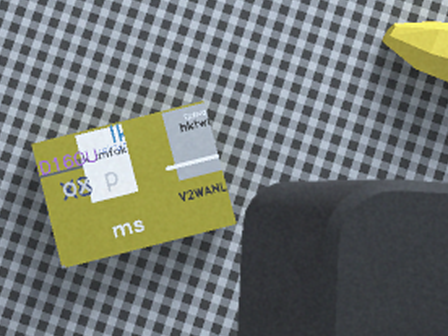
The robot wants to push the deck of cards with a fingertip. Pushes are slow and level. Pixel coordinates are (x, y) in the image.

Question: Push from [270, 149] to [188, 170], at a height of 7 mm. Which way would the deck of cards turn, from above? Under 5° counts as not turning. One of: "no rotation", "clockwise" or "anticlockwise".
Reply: no rotation
